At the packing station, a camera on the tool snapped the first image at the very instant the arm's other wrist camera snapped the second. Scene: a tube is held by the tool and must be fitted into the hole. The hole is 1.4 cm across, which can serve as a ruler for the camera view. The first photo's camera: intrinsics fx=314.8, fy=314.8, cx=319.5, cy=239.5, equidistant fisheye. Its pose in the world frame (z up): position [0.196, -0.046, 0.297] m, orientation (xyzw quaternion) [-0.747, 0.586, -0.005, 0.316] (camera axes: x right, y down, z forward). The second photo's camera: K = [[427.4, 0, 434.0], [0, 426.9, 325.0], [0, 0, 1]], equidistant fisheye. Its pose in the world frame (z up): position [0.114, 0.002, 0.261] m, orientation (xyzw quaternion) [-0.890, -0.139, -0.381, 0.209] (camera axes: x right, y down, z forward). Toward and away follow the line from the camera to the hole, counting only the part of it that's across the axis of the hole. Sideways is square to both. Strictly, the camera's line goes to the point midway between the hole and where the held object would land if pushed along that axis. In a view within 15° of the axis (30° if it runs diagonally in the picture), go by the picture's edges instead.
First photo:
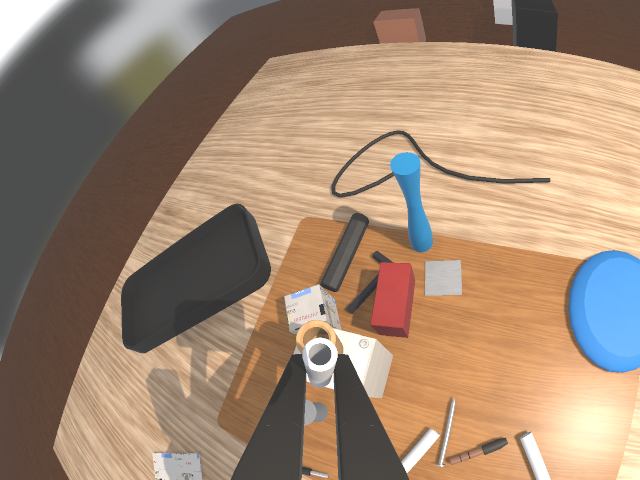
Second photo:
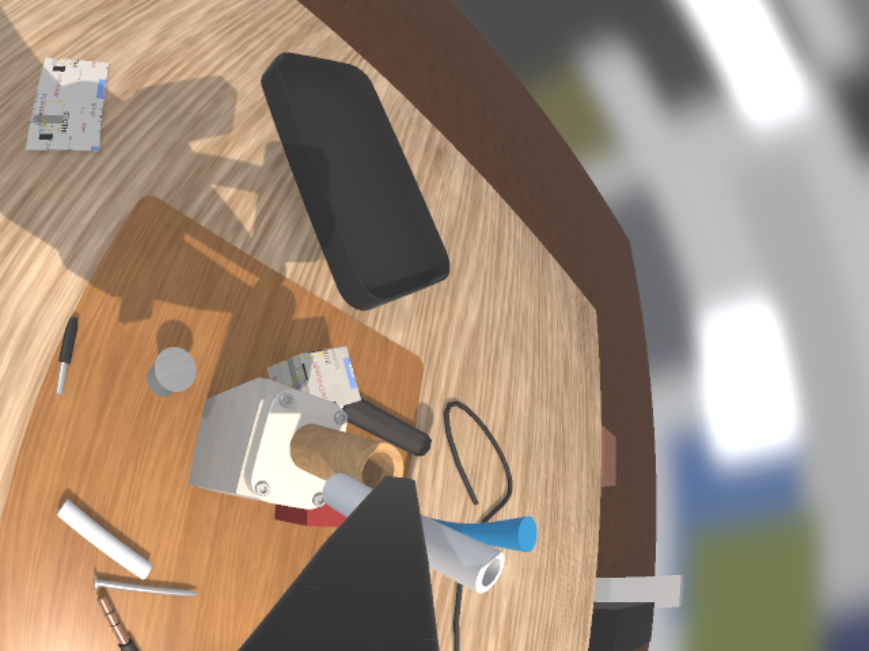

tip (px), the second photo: (337, 489)
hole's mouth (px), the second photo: (381, 472)
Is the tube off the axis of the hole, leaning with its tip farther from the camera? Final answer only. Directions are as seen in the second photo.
no
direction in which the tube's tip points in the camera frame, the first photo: [0.00, 0.53, 0.85]
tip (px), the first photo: (319, 376)
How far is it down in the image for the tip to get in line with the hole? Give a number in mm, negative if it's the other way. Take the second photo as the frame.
-10.9
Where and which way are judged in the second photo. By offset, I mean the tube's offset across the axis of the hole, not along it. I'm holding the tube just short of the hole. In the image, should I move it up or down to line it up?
up
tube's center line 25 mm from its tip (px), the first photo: (319, 369)
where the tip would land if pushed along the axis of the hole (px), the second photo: (332, 487)
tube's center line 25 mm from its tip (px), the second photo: (392, 522)
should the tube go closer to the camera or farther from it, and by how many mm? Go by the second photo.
farther from the camera, 16.8 mm
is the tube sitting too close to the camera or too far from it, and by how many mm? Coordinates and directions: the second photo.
too close to the camera, 16.8 mm
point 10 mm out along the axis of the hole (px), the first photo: (312, 336)
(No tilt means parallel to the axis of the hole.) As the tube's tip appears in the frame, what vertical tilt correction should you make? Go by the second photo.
Tip tilted down
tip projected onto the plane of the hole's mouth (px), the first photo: (320, 376)
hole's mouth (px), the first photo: (315, 339)
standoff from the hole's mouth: 3.0 mm
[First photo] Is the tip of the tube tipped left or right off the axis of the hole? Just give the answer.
left
